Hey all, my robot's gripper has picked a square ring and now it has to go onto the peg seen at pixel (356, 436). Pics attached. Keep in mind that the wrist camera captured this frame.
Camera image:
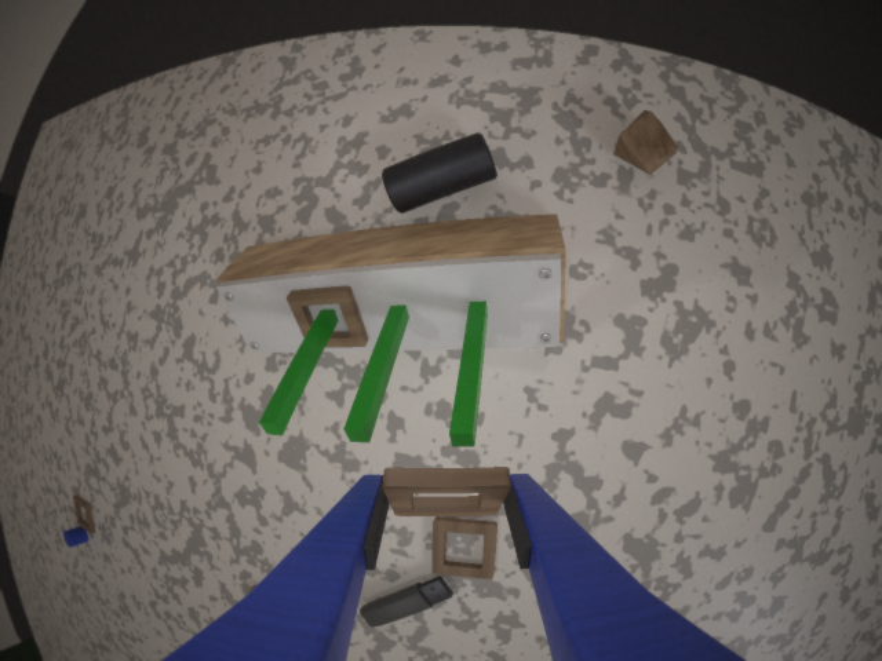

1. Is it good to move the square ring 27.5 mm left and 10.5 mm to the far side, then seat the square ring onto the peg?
Not yet. Tilt the square ring's tail end 10° left and 8° to the near side, pivoting on its leading end. Roll it 10° counterclockwise, as seen from its tail end. Then make that move, and slide it straight on.
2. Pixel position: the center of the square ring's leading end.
(446, 486)
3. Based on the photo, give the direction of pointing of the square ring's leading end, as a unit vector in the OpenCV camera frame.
[0.00, -0.77, 0.64]
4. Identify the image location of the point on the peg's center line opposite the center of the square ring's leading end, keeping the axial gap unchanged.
(342, 478)
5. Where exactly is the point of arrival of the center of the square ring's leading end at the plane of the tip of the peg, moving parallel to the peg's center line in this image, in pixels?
(453, 440)
